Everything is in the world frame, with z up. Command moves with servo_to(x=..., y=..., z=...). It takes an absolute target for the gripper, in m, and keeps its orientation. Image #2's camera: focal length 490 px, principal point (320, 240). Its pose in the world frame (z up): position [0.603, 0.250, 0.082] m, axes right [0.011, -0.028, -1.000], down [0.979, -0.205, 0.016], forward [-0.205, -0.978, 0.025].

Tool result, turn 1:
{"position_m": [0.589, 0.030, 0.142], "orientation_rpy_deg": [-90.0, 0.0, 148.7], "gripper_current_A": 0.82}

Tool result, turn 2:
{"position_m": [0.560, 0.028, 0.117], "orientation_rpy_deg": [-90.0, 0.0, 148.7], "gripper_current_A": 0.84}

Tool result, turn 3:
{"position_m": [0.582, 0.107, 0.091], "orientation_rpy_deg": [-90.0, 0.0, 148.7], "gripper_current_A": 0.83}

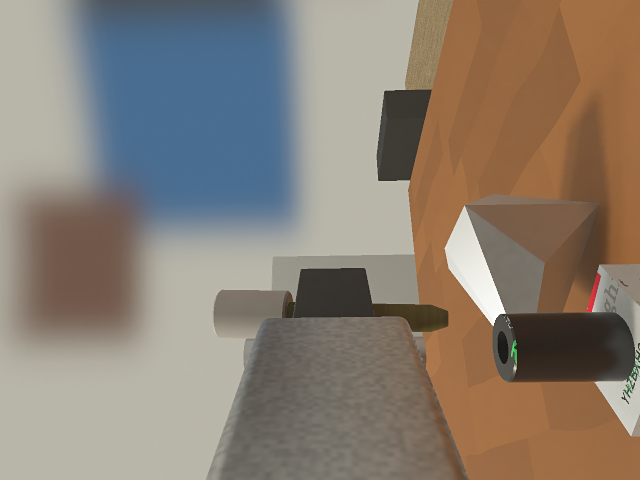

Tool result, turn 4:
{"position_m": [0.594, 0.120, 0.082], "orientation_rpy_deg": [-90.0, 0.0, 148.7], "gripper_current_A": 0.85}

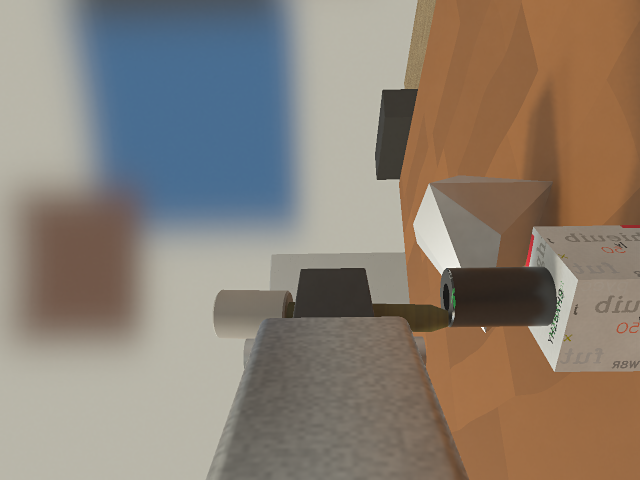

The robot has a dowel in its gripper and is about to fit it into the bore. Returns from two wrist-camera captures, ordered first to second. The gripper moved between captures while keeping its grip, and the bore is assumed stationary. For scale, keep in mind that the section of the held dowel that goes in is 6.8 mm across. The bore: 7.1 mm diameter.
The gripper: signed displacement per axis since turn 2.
[0.034, 0.092, -0.035]
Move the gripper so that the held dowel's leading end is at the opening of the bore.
servo_to(x=0.589, y=0.118, z=0.082)
